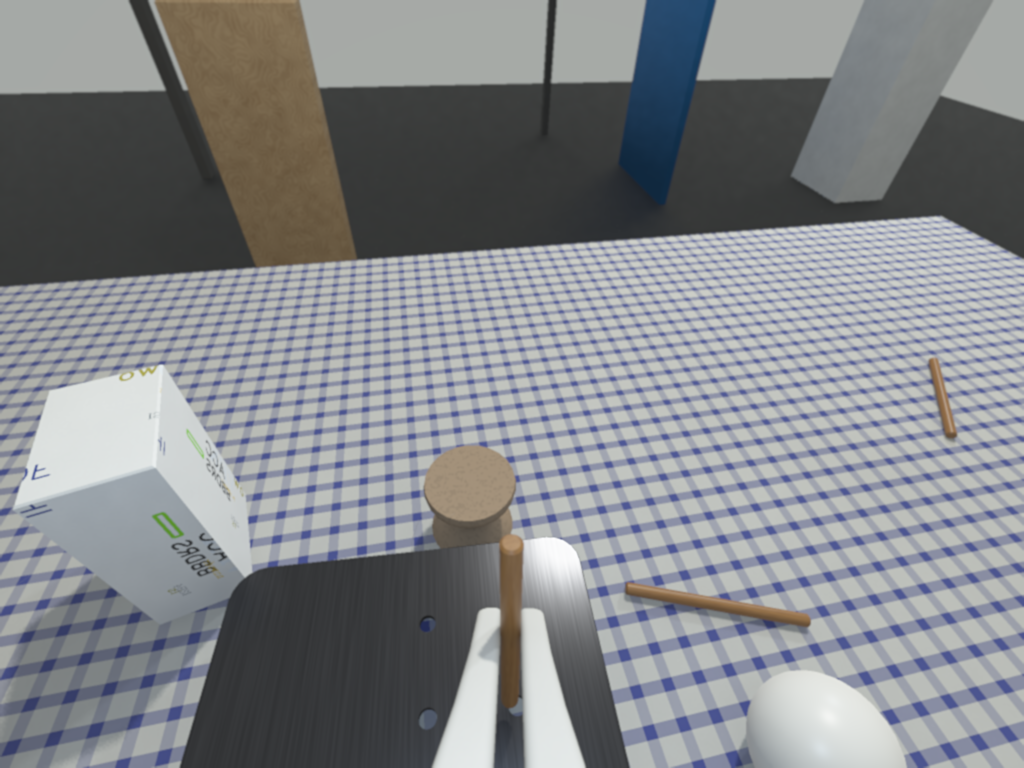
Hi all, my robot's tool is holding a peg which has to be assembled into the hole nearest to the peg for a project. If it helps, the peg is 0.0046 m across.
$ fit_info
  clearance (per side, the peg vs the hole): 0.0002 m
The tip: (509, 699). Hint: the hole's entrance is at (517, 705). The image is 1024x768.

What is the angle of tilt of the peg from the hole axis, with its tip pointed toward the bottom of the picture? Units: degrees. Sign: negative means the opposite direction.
9

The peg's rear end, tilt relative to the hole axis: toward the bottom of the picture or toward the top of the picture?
up

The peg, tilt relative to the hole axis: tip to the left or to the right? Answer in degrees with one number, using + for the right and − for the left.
1

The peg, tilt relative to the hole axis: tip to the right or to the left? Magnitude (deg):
1° right

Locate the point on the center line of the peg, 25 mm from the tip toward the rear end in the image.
(510, 652)

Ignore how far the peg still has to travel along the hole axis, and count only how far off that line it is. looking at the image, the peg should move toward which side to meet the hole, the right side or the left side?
the right side

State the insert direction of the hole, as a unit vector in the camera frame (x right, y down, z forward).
[-0.02, 0.72, 0.69]

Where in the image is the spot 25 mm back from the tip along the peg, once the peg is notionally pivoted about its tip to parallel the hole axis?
(512, 670)

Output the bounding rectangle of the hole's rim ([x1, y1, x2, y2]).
[508, 694, 526, 716]

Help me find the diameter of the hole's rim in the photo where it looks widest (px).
21

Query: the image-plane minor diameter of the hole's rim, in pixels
18

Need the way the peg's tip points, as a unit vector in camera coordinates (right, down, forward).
[-0.01, 0.82, 0.57]

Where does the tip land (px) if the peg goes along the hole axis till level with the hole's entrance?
(509, 707)

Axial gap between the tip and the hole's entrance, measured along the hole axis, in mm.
Can't tell exactly when looking along the axis: roughly 0 to 16 mm. A look from the side would help.
